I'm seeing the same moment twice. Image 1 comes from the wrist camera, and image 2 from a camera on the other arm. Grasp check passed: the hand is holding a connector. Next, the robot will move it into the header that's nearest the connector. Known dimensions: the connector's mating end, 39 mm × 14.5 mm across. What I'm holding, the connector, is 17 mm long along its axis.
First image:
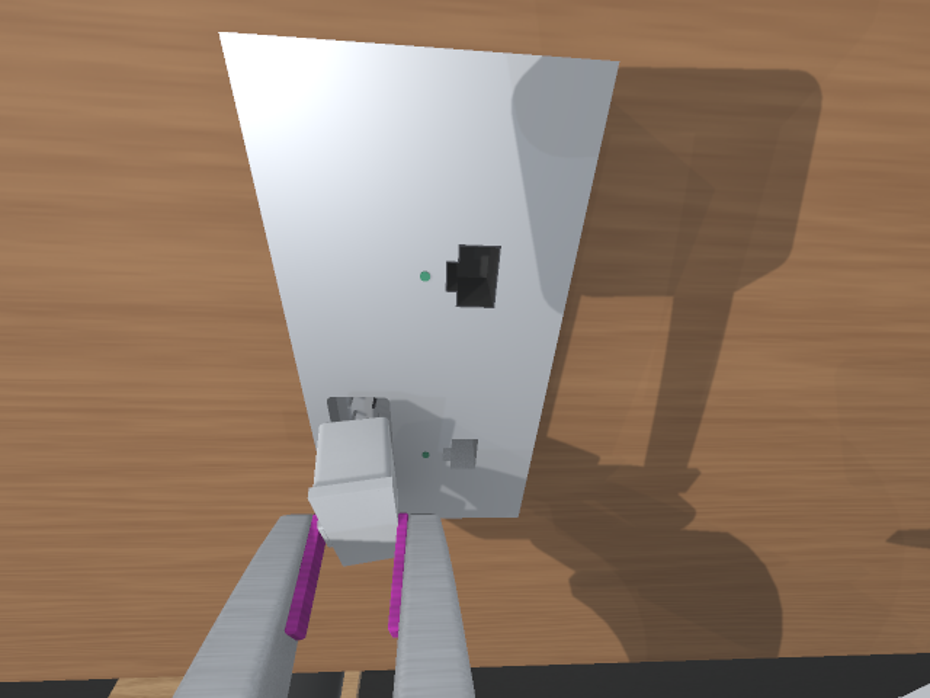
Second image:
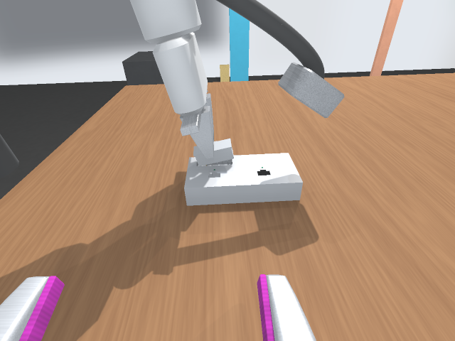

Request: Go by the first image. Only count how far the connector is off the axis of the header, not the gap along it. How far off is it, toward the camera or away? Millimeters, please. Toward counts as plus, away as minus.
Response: +2.2 mm
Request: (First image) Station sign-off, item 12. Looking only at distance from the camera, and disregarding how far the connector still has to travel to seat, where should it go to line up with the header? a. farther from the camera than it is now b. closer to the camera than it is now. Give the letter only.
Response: a
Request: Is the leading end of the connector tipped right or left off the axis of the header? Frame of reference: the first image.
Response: left
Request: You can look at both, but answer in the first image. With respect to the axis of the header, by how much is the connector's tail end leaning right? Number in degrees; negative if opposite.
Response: 11.3
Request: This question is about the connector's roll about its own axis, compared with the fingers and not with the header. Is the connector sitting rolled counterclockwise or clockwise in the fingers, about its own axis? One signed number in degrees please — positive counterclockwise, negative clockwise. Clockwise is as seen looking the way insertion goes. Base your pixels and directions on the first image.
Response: -0.5
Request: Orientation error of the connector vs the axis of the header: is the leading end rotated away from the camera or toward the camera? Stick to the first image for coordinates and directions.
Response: toward
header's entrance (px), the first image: (365,454)
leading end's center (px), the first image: (364,463)
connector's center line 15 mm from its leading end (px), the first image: (364,524)
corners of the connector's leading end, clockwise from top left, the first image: (318,422), (387,415), (397,493), (346,501)
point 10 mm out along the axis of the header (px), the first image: (357,486)
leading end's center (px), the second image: (216,158)
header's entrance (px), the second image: (214,161)
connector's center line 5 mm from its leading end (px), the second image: (214,155)
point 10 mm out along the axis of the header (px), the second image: (213,154)
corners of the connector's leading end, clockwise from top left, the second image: (199,158), (232,150), (234,158), (198,166)
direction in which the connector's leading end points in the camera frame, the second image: [0.22, 0.71, 0.66]
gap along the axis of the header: 4.9 mm
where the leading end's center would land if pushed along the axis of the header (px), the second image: (216,162)
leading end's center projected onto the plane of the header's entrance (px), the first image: (367,448)
